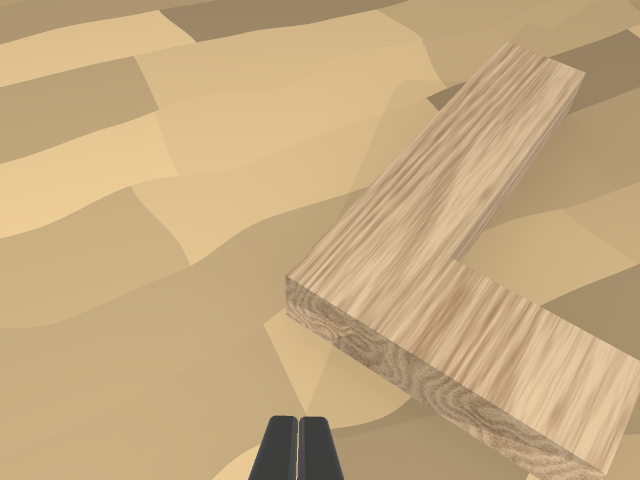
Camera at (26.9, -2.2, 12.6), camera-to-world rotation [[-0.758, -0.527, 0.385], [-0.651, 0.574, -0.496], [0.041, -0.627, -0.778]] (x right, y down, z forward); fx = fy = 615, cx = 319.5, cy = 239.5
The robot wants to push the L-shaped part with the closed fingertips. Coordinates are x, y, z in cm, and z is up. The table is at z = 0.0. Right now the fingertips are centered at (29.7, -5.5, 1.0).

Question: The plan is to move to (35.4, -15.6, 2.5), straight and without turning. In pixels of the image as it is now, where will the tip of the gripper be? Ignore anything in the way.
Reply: (383, 35)

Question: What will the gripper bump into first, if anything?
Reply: The L-shaped part
